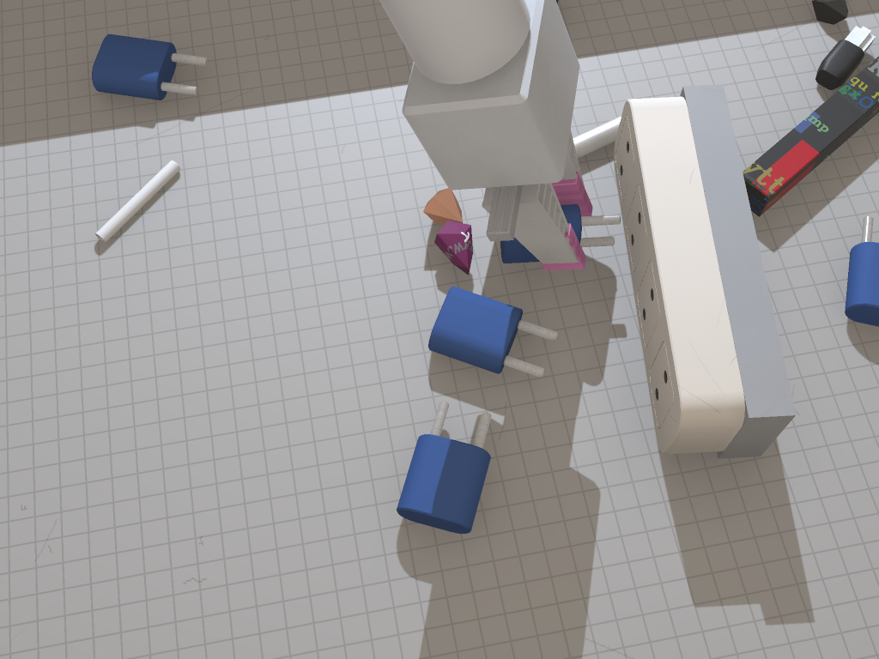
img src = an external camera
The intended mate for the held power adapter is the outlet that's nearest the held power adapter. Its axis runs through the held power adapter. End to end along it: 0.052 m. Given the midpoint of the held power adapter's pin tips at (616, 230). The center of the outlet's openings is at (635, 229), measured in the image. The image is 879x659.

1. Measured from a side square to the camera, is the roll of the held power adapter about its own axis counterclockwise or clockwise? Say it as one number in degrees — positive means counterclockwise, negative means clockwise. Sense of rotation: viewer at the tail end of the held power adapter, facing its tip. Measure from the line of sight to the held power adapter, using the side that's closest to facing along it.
31

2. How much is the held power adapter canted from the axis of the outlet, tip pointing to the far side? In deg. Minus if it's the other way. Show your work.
If it were straight, the held power adapter would be seen about 79° from end-on
It's seen about 79° from end-on
Its tail end leans 79 - 79 = 0°
Final answer: 0
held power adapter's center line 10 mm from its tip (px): (595, 231)
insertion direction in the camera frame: [1.00, -0.05, 0.03]
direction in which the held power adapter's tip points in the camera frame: [1.00, -0.05, 0.02]
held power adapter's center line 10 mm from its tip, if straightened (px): (595, 231)
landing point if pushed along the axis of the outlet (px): (635, 229)
